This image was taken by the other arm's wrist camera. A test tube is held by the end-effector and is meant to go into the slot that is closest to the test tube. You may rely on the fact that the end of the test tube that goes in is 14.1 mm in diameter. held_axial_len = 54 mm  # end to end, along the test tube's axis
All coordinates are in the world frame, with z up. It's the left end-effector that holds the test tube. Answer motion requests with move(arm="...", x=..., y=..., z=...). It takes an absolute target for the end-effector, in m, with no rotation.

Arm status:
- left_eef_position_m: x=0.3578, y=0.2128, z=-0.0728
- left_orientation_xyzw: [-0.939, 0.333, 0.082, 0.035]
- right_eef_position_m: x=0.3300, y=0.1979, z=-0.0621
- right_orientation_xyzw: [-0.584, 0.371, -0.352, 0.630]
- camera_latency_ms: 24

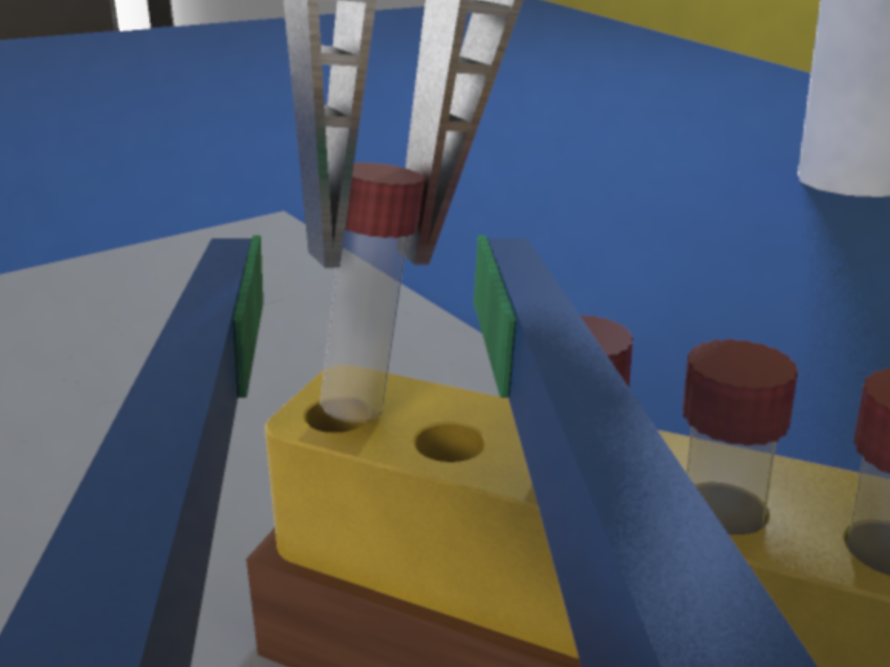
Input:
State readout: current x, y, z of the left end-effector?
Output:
x=0.3578, y=0.2128, z=-0.0728

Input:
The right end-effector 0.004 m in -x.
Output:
move(arm="right", x=0.3260, y=0.1979, z=-0.0621)
